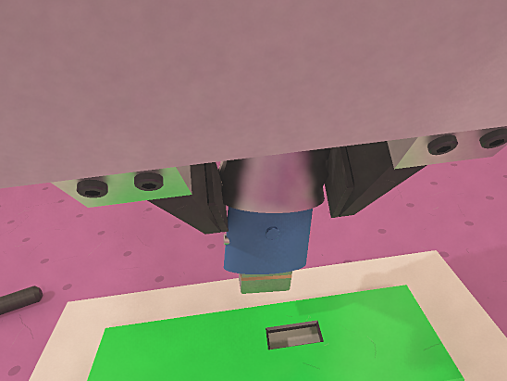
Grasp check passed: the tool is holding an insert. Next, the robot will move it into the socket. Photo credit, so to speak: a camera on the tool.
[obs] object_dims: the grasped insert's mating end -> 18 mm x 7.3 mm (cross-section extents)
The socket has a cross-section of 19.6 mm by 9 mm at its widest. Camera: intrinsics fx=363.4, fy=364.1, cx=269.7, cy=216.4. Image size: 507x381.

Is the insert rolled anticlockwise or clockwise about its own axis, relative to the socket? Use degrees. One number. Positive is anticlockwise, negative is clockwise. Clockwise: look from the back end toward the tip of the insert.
+4
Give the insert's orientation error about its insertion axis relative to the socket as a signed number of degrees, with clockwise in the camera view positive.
-4°
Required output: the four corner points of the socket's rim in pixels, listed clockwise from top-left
(267, 329), (316, 322), (321, 340), (270, 347)
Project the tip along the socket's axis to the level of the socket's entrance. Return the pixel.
(269, 326)
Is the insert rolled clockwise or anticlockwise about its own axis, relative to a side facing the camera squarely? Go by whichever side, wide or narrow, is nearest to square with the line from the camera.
anticlockwise
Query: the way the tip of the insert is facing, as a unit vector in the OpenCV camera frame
[-0.08, 0.85, 0.52]
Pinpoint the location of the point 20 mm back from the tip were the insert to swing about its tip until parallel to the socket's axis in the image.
(258, 242)
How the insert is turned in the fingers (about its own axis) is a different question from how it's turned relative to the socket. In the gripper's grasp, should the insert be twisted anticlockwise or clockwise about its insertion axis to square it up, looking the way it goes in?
Clockwise
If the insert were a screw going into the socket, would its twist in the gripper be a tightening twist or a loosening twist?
It would be a loosening twist of 5 degrees.
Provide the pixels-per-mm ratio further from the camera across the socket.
2.1
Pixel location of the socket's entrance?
(293, 334)
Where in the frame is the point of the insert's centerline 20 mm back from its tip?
(268, 241)
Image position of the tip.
(263, 285)
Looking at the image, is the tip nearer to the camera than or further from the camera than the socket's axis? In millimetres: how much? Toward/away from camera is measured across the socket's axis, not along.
5.4 mm further
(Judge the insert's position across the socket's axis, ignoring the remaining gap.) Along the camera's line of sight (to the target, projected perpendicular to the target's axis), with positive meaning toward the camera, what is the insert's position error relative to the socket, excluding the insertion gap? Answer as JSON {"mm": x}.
{"mm": -5.4}
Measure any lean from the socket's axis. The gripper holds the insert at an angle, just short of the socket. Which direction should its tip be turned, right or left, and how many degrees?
Right, 10 degrees
